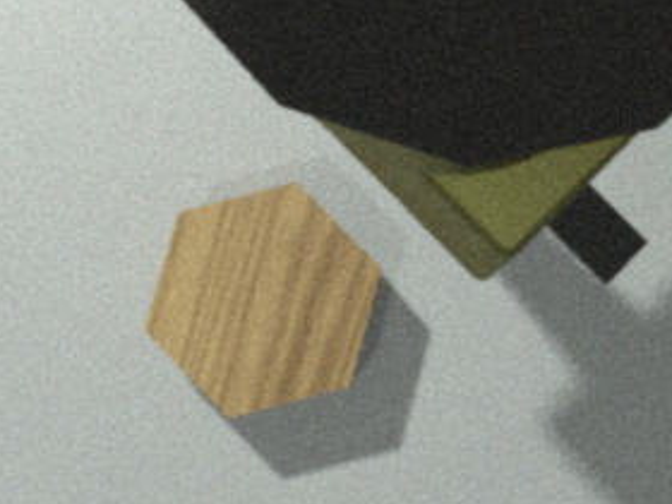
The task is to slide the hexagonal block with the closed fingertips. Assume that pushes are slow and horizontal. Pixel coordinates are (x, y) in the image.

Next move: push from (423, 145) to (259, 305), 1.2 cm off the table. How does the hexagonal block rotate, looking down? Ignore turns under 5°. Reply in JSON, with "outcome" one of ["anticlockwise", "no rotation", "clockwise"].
{"outcome": "no rotation"}
